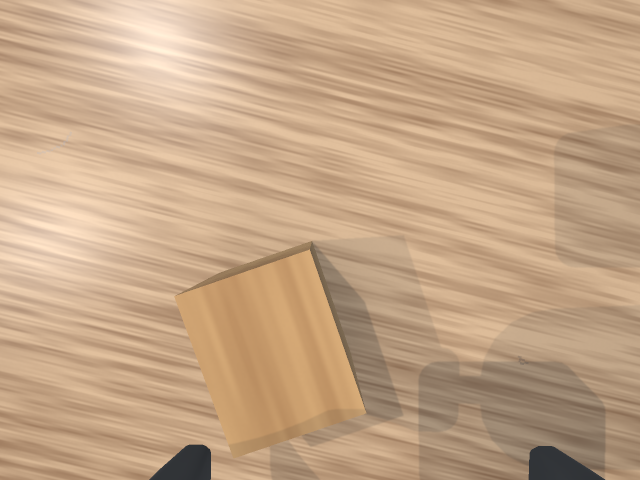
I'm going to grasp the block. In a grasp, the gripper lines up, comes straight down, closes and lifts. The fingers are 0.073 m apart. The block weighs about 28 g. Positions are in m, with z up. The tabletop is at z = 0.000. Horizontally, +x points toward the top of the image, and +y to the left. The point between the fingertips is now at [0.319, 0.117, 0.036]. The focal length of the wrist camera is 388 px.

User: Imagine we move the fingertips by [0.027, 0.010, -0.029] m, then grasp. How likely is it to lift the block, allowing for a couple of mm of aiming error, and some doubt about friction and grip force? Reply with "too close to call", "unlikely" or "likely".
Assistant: likely

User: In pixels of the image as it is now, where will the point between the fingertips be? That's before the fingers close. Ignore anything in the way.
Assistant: [325, 318]
